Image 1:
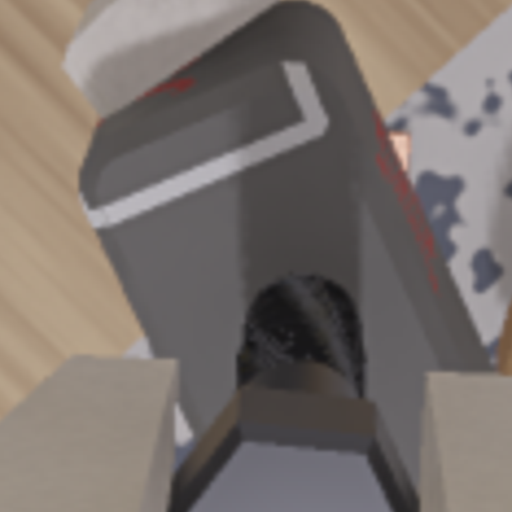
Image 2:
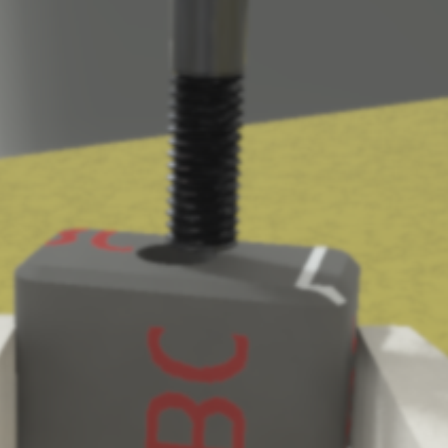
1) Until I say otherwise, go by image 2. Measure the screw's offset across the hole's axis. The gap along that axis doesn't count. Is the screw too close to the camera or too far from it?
Too close

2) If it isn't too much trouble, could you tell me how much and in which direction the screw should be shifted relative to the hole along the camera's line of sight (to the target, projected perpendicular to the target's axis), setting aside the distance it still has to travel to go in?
2 mm away from the camera

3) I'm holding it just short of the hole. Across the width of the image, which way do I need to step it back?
To the left.
